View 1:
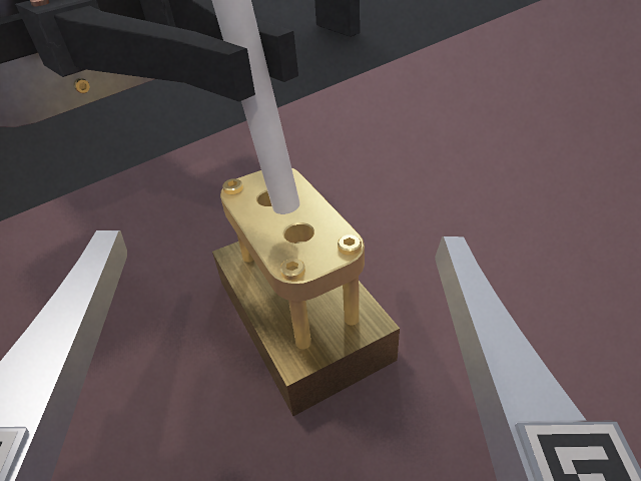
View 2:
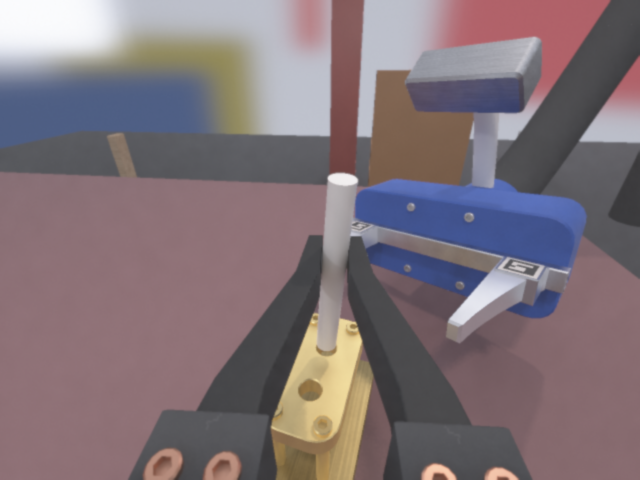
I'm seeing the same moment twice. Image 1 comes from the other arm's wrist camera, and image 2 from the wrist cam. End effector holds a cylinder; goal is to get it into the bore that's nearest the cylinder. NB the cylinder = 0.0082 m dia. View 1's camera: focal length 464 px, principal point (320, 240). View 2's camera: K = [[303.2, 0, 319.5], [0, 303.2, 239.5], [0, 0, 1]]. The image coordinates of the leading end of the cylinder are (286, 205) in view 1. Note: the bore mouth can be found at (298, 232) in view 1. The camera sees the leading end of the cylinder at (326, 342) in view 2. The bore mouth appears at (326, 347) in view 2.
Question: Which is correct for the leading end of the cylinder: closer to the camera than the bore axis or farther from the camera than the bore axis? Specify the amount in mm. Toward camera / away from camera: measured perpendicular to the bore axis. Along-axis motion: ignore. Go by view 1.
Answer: 3.6 mm farther
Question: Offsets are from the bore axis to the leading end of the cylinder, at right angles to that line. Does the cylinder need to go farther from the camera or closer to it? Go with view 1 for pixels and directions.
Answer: Closer to the camera, by 3.6 mm.
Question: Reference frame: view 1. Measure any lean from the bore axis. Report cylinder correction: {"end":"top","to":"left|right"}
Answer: {"end":"top","to":"right"}
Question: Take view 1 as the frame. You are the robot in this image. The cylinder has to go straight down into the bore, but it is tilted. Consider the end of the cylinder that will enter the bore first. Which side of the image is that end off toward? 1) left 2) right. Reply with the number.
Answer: 2
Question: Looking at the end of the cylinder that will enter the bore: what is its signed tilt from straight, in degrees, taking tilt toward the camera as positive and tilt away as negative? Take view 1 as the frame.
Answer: 2°
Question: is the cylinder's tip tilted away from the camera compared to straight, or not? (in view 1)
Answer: no
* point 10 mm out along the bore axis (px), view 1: (295, 206)
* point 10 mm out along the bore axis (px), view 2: (326, 330)
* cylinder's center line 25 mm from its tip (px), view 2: (330, 298)
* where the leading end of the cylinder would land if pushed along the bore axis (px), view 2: (326, 355)
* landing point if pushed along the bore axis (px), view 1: (289, 226)
